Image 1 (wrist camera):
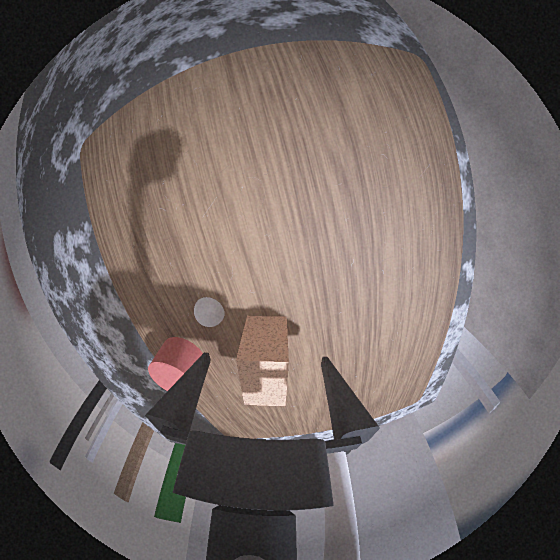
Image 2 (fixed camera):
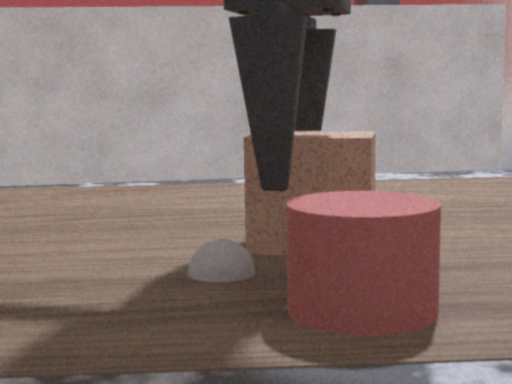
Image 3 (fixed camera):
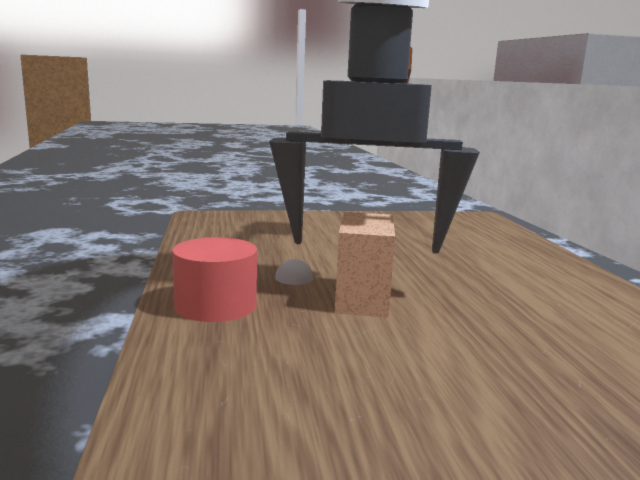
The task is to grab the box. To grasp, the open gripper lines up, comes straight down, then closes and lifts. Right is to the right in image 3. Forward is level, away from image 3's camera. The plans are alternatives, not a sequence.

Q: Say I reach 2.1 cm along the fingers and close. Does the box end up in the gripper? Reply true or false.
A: true

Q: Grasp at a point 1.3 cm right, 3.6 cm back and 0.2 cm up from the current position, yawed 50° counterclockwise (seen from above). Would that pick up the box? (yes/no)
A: no

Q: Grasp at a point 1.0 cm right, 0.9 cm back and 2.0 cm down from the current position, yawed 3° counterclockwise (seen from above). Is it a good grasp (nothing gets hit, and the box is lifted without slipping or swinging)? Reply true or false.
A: true

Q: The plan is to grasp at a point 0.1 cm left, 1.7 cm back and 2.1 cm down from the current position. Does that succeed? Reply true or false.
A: true

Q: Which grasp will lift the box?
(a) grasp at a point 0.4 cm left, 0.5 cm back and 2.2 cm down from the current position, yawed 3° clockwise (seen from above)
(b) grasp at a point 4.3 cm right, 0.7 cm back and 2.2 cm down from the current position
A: (a)

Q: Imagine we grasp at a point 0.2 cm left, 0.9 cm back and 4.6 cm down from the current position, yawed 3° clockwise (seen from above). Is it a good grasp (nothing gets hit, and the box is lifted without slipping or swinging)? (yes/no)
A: no

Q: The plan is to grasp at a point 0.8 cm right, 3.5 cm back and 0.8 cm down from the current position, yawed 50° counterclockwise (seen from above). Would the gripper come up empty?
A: Yes

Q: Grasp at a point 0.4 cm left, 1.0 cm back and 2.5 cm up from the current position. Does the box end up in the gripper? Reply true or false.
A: false

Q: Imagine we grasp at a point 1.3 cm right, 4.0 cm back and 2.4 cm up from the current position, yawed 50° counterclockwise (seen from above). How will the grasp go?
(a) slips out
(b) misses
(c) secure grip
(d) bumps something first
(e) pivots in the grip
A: b

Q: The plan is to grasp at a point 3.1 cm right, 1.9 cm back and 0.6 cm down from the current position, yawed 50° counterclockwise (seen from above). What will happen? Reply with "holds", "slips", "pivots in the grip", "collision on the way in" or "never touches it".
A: slips
